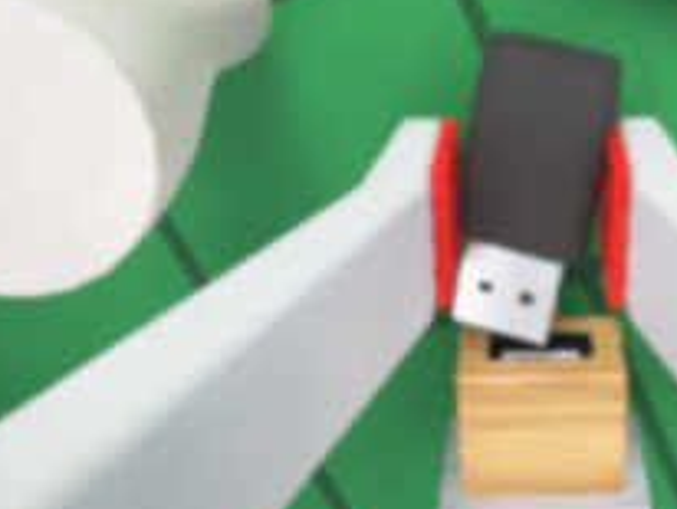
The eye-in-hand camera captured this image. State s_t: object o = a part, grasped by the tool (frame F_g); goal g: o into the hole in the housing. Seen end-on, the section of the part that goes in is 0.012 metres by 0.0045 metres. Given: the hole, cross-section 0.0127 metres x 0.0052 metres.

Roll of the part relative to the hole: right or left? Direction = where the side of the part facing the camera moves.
Left
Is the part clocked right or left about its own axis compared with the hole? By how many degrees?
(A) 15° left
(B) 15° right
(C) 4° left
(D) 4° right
A
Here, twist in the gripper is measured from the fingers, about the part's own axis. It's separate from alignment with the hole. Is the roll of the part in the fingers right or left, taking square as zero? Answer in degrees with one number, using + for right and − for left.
-15
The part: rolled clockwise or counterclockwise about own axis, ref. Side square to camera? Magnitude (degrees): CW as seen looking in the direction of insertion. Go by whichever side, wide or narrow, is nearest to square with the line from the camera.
Clockwise, 11°
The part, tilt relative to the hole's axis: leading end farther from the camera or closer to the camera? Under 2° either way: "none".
none
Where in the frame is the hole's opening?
(540,346)
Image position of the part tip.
(503,323)
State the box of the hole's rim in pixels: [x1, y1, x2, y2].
[489, 333, 592, 359]
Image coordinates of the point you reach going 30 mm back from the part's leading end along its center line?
(546,100)
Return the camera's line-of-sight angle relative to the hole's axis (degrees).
55°
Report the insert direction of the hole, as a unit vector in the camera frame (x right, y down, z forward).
[0.03, 0.93, 0.36]
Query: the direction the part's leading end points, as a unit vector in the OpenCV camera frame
[-0.18, 0.92, 0.35]
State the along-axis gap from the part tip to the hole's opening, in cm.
0.33 cm
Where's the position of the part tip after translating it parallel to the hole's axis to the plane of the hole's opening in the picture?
(504,345)
